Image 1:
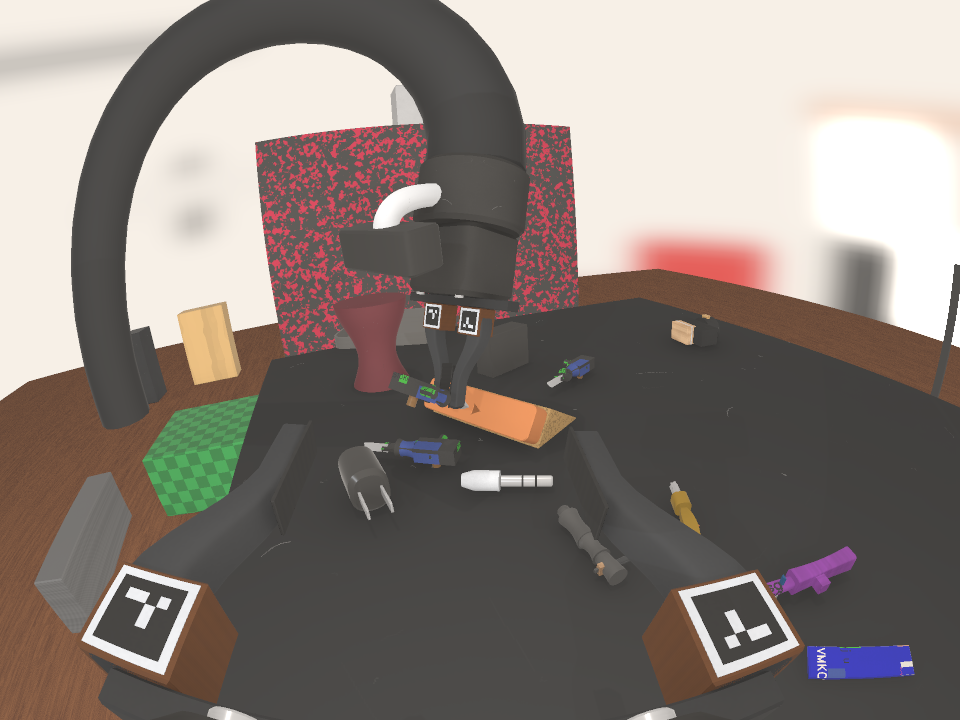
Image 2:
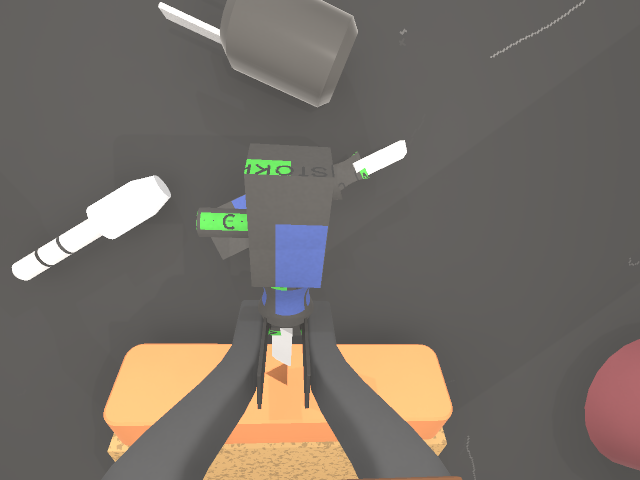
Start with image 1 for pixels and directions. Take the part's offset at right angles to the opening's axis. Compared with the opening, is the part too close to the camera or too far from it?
Too far
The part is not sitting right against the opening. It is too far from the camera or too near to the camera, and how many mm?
Too far from the camera, by 1.2 mm.
